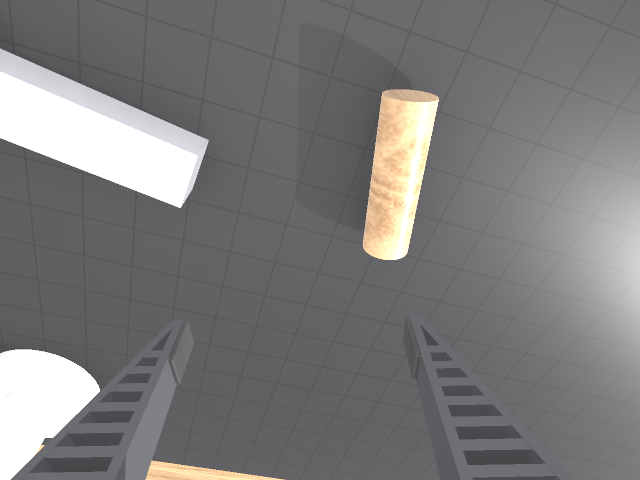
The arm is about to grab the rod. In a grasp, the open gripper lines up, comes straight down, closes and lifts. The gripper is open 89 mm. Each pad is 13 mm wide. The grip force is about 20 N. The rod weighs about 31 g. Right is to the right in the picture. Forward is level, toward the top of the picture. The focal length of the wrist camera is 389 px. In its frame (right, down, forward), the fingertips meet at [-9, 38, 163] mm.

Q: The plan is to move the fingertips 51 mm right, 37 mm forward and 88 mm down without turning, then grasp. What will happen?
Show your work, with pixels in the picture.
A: Open fingertips: [313, 167] and [472, 164]
Their height above the table: 6 mm
Way in: clear.
The fingers overlap it by 21 mm from their tips.
Width at the pads: 27 mm
Once gripped, the pads press on it head-on.
Weight: about 31 g
Center of mass: [396, 179], 5 mm horizontally from the middle of where it's gripped
The pads can hold that.
Answer: It's held firmly, and lifts cleanly.
